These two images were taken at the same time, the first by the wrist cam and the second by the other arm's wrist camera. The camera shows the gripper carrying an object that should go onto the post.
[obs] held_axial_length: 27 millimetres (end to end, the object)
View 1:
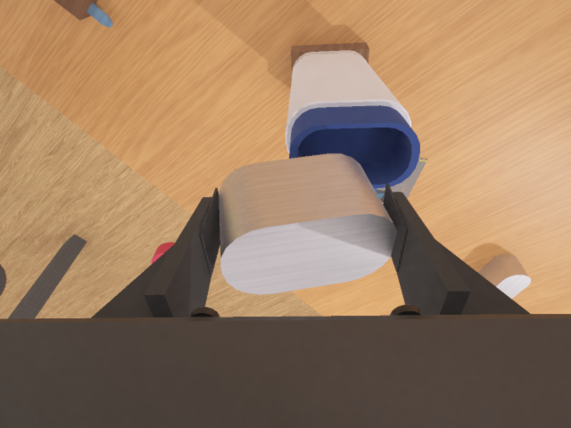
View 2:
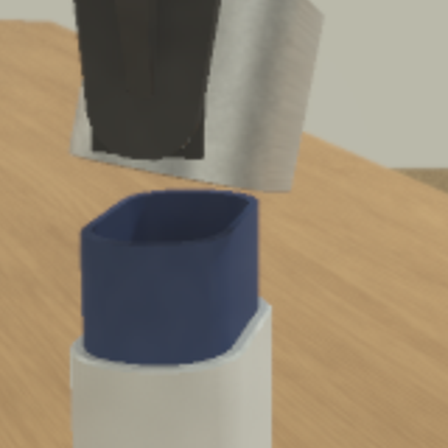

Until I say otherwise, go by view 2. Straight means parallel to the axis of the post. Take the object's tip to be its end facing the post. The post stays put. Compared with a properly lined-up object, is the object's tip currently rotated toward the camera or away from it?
The tip is rotated 9° toward the camera.
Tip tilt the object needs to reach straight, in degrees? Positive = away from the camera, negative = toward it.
+9°
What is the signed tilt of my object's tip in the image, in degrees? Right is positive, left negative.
-12°
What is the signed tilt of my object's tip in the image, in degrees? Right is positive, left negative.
-12°
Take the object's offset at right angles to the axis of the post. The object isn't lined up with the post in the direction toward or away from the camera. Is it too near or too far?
Too near
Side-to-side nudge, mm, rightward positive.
-2 mm
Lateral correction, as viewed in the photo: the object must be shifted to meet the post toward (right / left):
Left
